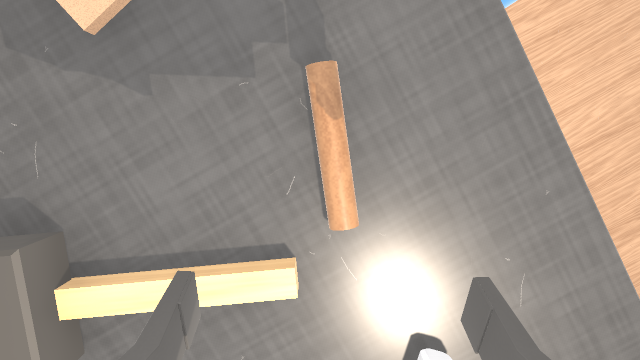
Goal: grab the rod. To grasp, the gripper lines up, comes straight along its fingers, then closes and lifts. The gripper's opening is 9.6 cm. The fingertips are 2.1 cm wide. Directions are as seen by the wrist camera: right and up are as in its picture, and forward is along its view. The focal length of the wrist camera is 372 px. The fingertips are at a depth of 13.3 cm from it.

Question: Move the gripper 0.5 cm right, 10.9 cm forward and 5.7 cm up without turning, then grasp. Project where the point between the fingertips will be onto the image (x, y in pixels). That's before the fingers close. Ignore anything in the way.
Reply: (334, 155)

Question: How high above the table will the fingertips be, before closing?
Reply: 2.9 cm

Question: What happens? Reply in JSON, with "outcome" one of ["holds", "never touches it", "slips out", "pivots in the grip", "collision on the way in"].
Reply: {"outcome": "never touches it"}

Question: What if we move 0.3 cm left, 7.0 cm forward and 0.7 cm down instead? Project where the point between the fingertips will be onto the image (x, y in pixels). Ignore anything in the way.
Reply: (323, 269)

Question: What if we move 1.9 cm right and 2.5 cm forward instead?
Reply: (377, 278)

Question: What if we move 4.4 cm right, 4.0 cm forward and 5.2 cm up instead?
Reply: (424, 158)

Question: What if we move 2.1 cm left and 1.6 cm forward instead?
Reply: (279, 284)
